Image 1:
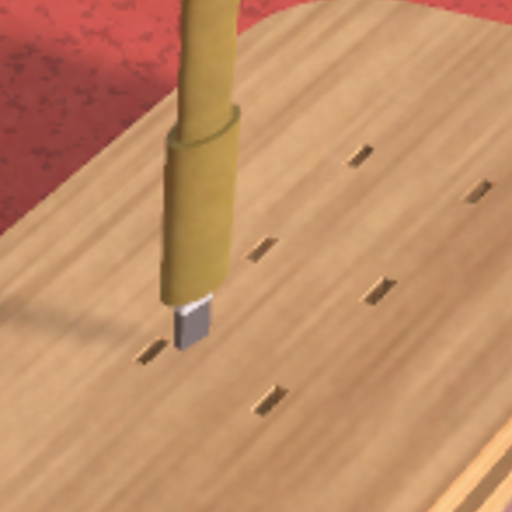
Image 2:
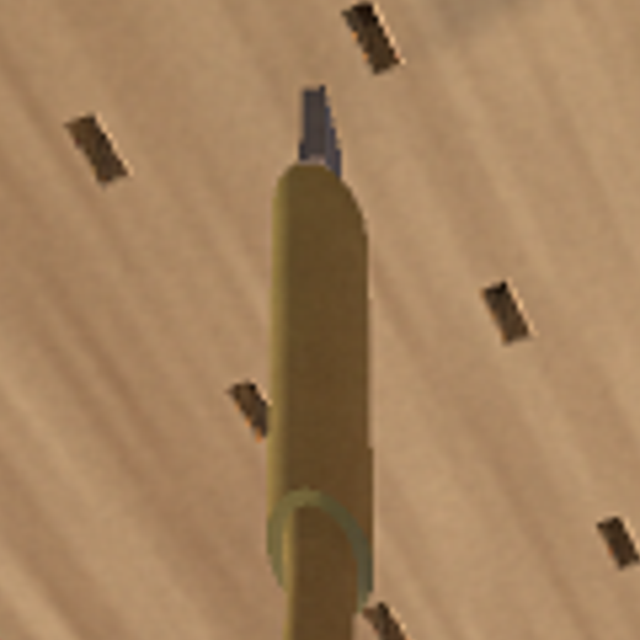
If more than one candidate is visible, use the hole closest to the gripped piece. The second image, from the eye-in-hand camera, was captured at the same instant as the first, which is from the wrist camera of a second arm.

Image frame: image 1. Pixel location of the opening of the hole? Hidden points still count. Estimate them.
(152, 350)

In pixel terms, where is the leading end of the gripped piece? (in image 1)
(191, 340)

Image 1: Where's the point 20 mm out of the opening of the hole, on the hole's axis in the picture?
(136, 202)

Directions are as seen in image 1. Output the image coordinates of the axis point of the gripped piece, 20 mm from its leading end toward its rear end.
(199, 198)

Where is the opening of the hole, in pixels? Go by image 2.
(372, 38)

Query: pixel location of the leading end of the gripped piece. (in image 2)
(320, 117)

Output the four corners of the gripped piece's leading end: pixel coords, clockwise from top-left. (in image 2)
(300, 87), (324, 84), (340, 146), (316, 149)

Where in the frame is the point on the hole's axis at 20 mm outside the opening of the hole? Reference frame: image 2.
(433, 303)

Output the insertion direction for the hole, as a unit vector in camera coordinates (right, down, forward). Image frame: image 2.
[-0.12, -0.68, 0.72]

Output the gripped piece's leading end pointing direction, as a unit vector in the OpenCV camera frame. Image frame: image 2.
[0.00, -0.72, 0.69]

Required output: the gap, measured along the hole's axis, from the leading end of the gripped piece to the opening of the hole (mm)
1.7

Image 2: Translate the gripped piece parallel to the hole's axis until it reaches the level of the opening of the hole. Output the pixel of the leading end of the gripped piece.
(316, 97)

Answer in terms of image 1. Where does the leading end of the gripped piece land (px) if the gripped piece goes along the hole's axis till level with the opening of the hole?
(192, 352)

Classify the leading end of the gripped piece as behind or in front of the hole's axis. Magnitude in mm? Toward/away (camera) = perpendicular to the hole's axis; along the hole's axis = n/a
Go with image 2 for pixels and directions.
2.8 mm behind

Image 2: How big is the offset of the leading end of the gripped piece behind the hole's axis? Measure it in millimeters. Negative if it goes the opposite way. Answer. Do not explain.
2.8

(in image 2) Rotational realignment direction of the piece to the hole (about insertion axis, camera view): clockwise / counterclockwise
counterclockwise

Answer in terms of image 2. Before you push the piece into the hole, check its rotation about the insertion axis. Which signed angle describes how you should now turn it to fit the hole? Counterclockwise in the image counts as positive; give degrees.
+11°

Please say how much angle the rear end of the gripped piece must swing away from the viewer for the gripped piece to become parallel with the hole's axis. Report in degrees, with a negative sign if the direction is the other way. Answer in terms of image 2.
-1

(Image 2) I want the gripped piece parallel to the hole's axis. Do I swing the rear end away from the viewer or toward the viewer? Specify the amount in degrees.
1° toward

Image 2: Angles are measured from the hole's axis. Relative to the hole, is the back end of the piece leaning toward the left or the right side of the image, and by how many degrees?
Toward the left side, 7 degrees

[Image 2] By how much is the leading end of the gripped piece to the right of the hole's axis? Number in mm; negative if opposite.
-3.3

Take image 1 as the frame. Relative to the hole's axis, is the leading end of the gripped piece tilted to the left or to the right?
Left
